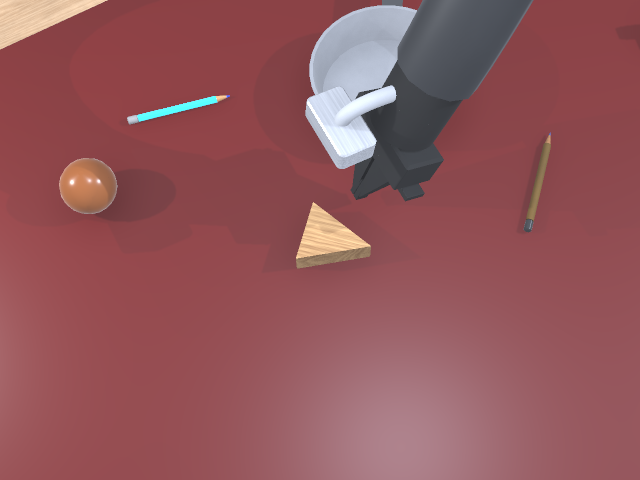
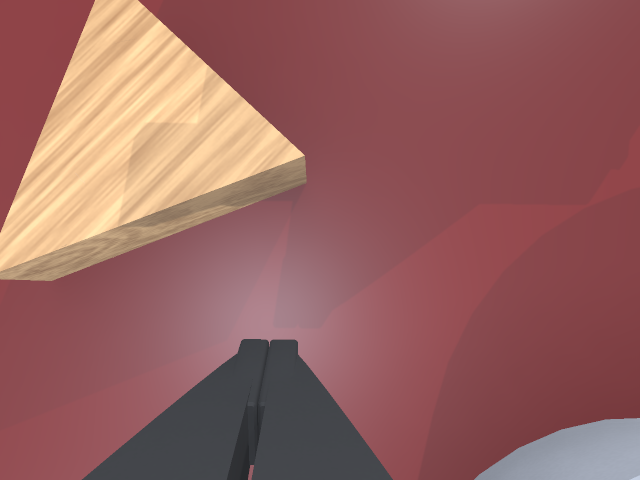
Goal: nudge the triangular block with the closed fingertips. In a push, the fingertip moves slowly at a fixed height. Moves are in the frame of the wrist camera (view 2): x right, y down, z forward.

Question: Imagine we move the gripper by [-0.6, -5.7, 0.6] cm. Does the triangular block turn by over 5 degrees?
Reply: Yes.
